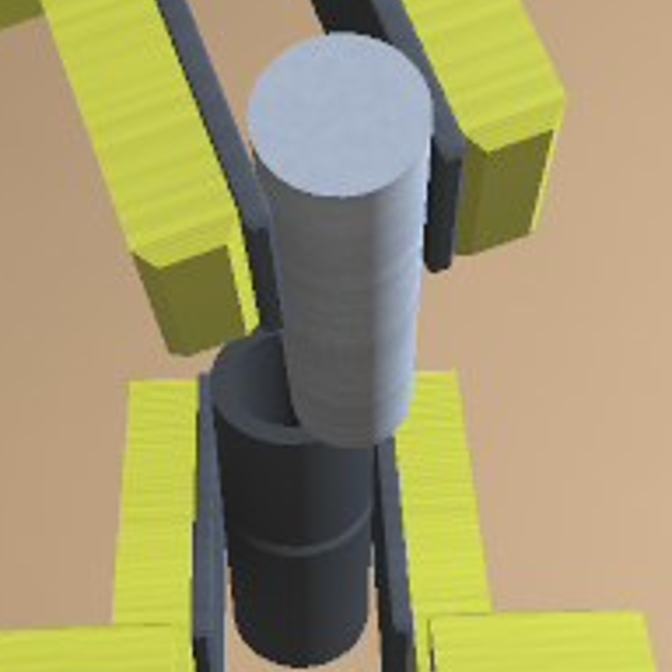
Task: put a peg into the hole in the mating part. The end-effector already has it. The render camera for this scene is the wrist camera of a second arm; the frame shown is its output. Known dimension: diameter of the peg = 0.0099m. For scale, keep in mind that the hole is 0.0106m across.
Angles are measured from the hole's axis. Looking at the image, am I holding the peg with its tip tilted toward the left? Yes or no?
No
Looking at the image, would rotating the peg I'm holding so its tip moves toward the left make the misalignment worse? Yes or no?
No
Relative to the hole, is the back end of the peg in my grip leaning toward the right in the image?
No
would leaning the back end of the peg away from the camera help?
yes
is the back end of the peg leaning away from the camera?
no
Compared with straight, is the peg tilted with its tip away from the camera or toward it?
It's tilted with its tip away from the camera.
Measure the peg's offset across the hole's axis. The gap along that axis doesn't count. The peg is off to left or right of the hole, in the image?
Right
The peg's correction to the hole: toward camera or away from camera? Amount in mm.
Away from camera, 4 mm.
